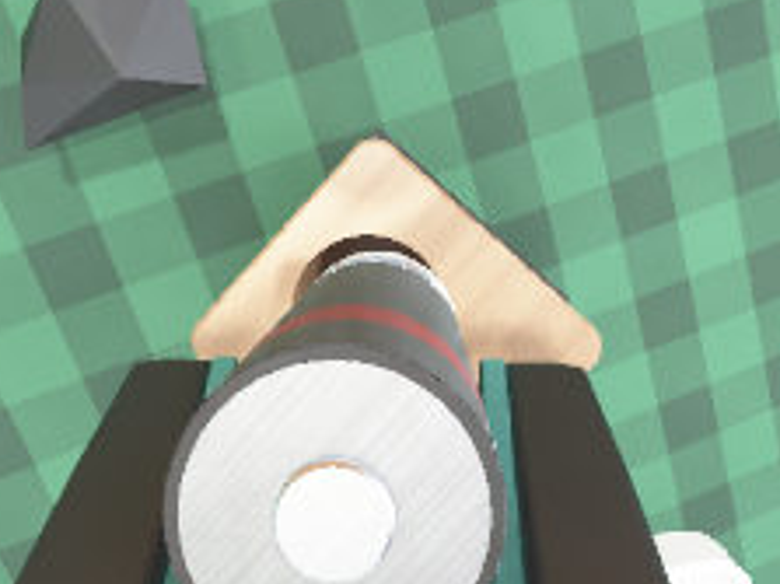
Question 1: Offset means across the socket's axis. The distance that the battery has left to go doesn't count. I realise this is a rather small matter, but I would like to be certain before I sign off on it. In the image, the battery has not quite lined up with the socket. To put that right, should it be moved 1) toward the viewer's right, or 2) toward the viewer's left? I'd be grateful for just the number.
2
